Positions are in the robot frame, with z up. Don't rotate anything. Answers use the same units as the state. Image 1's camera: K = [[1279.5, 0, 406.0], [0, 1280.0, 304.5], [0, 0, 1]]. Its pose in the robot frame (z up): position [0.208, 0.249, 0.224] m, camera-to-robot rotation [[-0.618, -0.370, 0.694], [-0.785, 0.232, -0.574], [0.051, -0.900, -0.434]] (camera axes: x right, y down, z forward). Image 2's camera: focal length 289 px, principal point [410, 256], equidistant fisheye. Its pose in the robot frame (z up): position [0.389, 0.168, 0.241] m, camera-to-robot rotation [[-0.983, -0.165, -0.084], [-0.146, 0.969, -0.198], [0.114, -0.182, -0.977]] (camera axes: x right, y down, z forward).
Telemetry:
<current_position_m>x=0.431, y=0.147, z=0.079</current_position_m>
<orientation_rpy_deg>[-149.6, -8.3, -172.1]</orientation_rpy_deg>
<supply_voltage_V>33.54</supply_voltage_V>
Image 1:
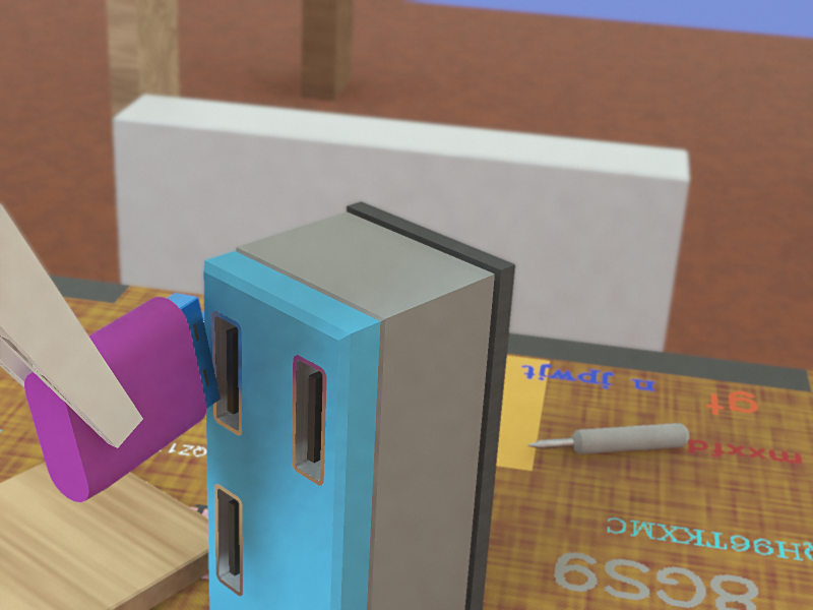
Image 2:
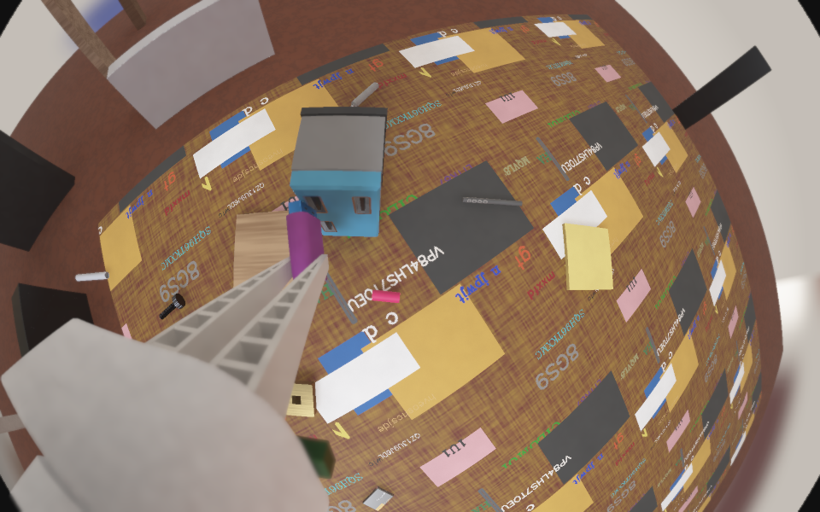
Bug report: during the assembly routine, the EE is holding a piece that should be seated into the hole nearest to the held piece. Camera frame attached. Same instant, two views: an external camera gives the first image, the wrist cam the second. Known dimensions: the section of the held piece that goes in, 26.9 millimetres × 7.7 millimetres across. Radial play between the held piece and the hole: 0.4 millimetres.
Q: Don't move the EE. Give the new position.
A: x=0.431, y=0.147, z=0.079
